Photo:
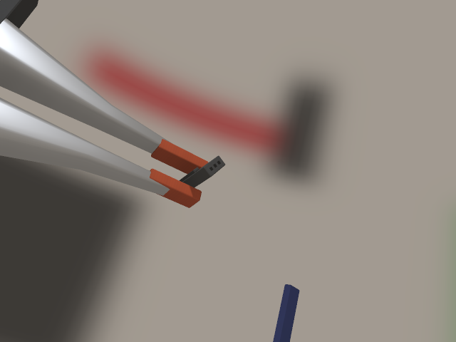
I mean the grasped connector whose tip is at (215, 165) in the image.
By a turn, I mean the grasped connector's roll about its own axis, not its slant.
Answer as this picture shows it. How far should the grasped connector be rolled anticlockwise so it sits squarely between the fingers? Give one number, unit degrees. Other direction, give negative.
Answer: 31
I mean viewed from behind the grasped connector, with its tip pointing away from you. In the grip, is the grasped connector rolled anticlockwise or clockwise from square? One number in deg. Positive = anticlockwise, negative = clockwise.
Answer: 31
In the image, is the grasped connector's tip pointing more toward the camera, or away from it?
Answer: Toward
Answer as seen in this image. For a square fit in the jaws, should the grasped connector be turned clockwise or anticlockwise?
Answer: Anticlockwise
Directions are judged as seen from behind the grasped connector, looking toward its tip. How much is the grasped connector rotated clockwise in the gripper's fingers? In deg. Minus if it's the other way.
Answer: -31
